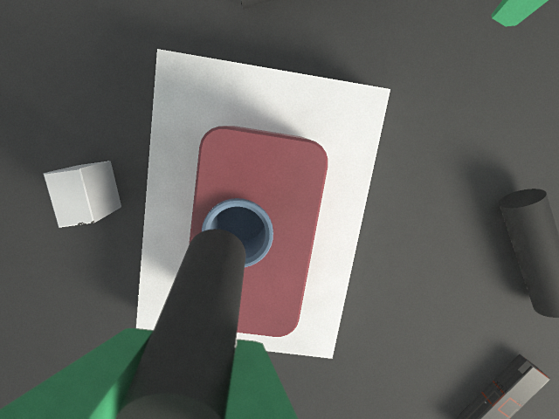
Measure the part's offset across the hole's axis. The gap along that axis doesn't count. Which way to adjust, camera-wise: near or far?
Near.

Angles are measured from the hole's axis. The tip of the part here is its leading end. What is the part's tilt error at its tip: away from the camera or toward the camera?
The tip is off by 9° toward the camera.

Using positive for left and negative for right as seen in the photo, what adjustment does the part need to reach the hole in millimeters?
-5.9 mm

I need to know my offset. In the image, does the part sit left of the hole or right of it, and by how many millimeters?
Left of it, 5.9 mm
